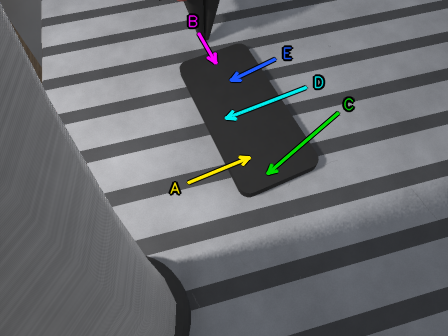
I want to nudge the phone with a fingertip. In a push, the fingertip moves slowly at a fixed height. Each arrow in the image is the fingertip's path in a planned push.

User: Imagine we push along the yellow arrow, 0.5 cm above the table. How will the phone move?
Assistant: It slides, and turns counterclockwise by about 15° (seen from above).
